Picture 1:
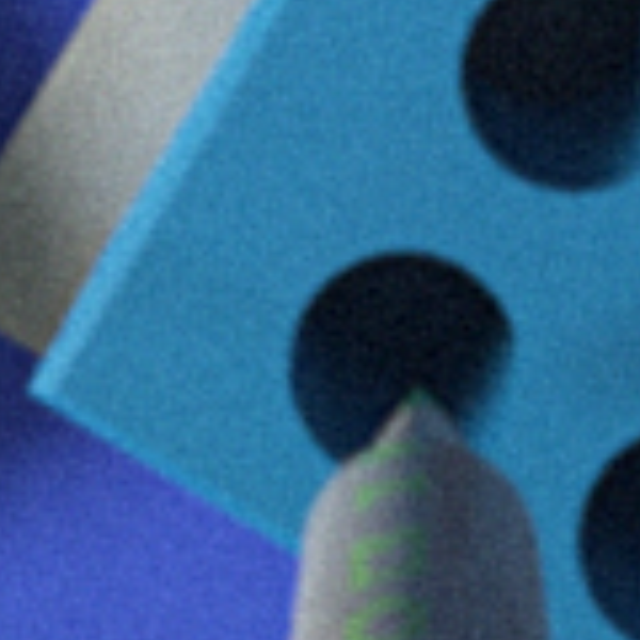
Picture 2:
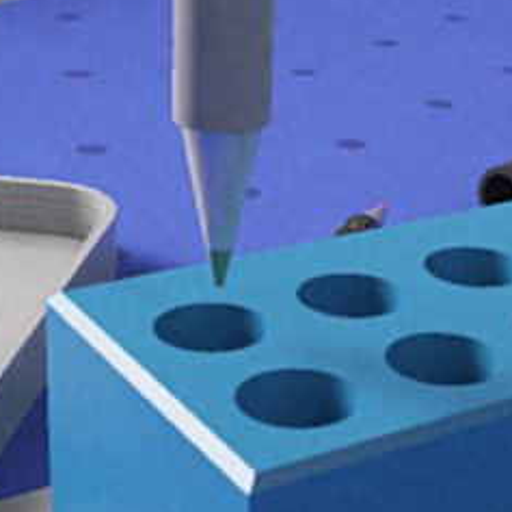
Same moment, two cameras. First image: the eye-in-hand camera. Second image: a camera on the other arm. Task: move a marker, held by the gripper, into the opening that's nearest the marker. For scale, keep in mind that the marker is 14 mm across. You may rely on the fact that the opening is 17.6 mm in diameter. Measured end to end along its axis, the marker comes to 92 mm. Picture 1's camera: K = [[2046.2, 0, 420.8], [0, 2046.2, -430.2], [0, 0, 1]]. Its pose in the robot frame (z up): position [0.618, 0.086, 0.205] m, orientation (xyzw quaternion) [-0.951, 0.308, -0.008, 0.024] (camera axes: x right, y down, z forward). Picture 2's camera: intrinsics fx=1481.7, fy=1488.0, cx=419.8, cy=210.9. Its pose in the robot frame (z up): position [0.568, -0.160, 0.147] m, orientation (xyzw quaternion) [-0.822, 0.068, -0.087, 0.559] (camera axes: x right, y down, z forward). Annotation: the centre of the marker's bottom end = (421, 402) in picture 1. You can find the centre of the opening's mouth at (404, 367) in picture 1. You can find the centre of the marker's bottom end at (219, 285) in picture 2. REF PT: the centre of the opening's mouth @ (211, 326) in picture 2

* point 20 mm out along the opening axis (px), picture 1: (401, 471)
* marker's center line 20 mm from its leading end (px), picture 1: (421, 516)
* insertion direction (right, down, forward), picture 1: [0.00, 0.05, 1.00]
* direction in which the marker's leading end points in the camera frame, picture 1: [0.00, 0.05, 1.00]
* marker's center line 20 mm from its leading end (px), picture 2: (221, 158)
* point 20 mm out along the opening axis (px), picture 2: (213, 203)
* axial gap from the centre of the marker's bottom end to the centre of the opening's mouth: 7.2 mm
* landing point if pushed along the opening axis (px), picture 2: (218, 328)
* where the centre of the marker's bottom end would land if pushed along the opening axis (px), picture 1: (421, 368)
